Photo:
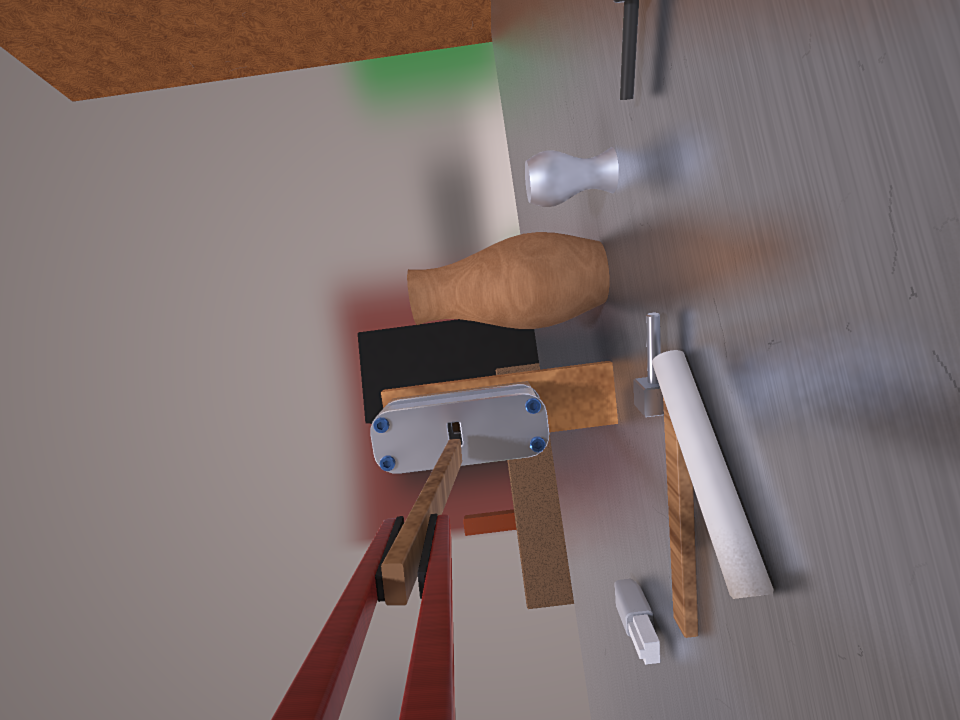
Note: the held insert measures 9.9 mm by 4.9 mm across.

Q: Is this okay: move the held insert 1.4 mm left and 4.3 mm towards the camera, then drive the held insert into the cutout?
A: Not yet. Tilt the held insert's rear end 6 degrees right, pivoting on its tip. Roll it 3 degrees counterclockwise, as seen from its rear end. Then make that move, and guide it straight in.
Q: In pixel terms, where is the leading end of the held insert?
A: (455, 451)
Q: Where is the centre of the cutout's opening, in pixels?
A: (454, 434)
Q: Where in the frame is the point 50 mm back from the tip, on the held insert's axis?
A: (429, 507)
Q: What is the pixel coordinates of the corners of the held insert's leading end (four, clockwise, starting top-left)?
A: (448, 439), (460, 438), (462, 462), (450, 463)
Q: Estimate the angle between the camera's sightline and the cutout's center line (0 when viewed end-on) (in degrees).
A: 17 degrees
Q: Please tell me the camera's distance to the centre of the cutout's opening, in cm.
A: 19.6 cm
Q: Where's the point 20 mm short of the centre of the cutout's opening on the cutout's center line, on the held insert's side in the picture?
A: (451, 449)
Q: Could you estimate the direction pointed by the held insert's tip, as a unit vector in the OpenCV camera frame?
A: [0.10, -0.14, 0.98]
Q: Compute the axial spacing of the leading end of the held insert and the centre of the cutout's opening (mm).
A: 8.0 mm
